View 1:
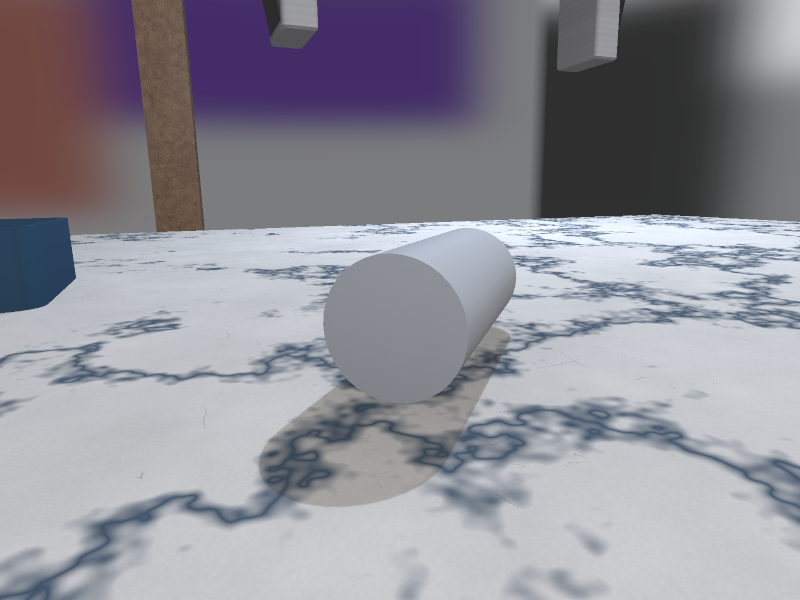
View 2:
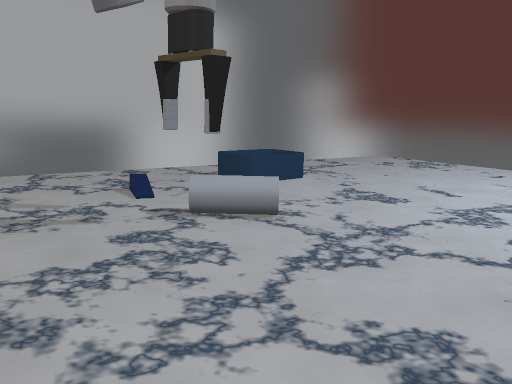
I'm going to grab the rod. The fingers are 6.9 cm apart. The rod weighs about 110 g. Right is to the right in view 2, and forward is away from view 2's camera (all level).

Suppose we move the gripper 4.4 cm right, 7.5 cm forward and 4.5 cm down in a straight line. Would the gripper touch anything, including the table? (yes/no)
no
